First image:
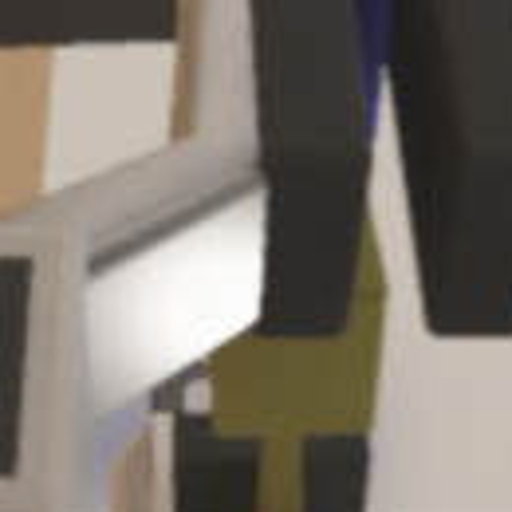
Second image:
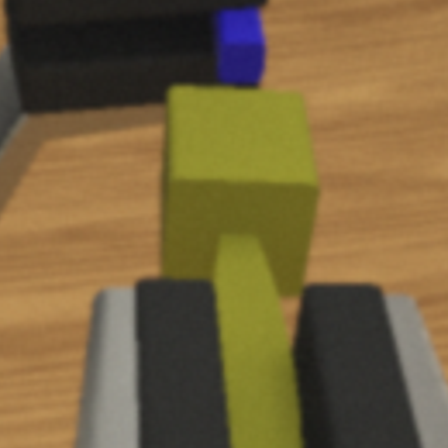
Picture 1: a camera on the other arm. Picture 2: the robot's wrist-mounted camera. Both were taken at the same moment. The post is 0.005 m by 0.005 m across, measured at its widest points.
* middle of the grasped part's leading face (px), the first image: (294, 235)
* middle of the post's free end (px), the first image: (343, 124)
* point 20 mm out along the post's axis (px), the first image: (328, 296)
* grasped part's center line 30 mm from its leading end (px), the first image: (282, 469)
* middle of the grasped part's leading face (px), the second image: (229, 144)
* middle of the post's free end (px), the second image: (242, 63)
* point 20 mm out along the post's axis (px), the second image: (258, 169)
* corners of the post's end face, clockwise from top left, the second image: (221, 42), (267, 43), (263, 82), (218, 82)
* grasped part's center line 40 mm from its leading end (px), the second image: (253, 417)
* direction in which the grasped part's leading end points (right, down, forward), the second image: [0.02, -0.66, 0.75]
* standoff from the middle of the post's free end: 10.6 mm
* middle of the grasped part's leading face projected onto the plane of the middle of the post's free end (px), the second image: (222, 90)
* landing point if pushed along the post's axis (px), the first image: (301, 140)

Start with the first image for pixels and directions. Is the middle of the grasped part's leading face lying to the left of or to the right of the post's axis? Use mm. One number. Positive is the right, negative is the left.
-3.3

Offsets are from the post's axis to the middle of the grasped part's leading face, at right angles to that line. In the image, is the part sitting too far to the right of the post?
No

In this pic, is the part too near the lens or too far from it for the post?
Too near

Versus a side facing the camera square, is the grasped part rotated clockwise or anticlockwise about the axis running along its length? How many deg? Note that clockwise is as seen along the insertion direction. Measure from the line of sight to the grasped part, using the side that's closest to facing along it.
clockwise, 8.2 deg

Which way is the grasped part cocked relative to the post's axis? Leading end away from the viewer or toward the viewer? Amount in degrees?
away, 1.3 deg
